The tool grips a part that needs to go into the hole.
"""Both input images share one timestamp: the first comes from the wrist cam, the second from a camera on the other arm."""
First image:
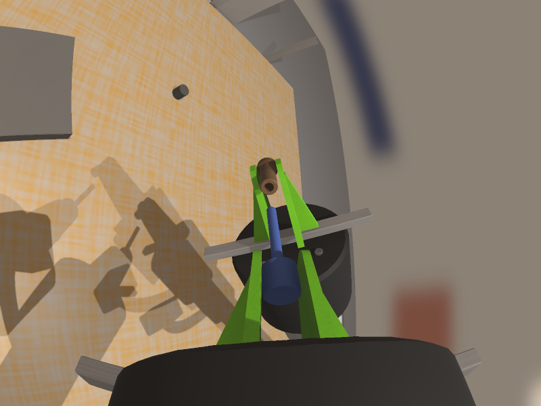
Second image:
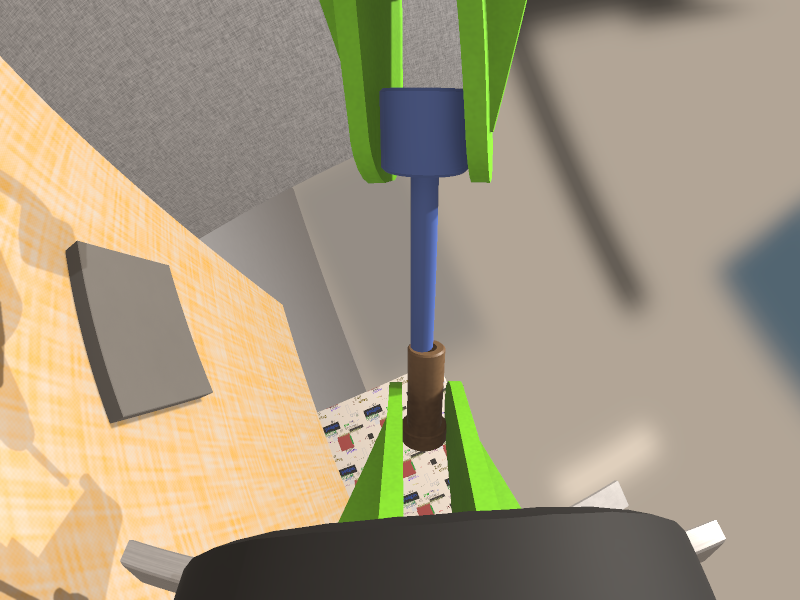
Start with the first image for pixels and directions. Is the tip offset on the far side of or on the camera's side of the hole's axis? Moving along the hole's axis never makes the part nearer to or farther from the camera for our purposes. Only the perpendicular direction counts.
Far side

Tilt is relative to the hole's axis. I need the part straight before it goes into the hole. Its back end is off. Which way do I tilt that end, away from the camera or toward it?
Toward the camera.

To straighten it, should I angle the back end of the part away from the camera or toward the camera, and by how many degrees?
Toward the camera, 9 degrees

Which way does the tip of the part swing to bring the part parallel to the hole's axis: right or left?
Right
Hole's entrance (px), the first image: [269, 187]
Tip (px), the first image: [271, 210]
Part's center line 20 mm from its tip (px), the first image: [275, 240]
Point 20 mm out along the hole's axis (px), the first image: [270, 208]
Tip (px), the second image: [421, 345]
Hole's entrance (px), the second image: [426, 346]
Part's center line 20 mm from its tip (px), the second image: [423, 251]
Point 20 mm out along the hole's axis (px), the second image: [428, 260]
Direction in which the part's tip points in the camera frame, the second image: [0.01, 0.87, 0.49]
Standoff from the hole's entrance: 5 mm
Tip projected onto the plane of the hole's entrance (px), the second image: [421, 368]
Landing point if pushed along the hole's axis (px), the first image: [270, 204]

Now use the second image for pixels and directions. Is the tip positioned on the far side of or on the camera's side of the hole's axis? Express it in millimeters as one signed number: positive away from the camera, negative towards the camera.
-9
